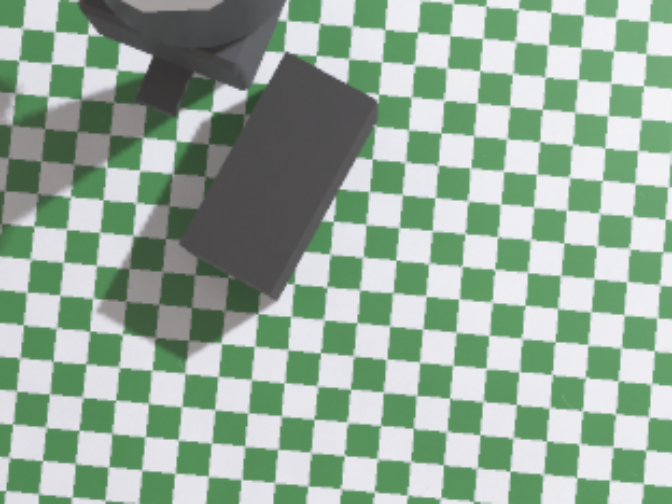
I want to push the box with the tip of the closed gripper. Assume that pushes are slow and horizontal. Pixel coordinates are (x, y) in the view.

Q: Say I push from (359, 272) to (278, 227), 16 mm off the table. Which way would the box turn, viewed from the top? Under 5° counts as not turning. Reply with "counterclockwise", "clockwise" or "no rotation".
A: clockwise
